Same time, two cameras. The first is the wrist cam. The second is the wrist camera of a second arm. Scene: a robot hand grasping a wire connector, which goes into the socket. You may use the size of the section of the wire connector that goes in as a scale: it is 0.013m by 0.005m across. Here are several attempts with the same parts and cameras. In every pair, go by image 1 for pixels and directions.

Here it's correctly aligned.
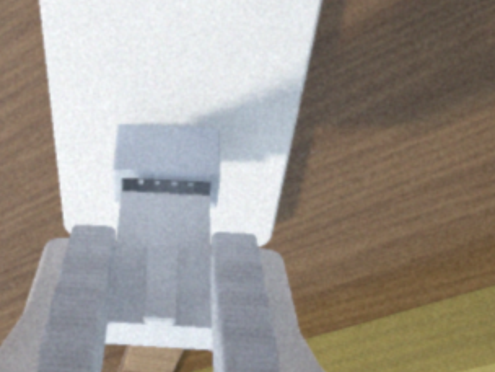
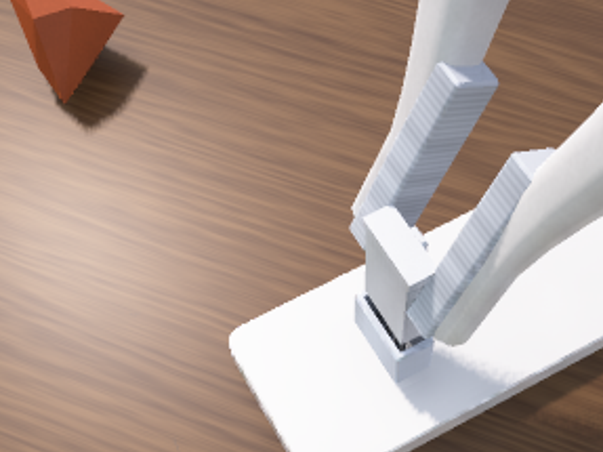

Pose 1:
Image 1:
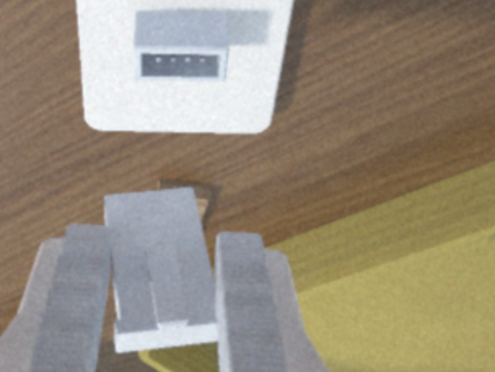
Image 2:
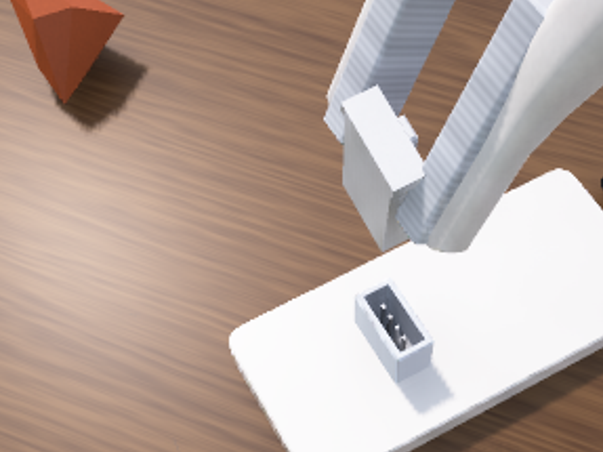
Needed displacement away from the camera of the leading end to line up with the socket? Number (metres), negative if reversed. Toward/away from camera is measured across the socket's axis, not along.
-0.0015

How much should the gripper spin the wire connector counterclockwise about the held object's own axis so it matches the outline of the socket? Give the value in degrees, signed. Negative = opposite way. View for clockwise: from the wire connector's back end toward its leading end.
1

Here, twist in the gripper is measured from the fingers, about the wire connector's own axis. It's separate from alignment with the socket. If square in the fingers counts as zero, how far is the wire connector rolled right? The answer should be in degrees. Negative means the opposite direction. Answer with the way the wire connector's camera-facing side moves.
2

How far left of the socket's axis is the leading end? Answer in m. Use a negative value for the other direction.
0.0051
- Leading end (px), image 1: [147, 199]
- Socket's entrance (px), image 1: [180, 65]
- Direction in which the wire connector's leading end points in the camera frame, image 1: [-0.12, -0.76, 0.64]
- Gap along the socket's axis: 0.0272 m
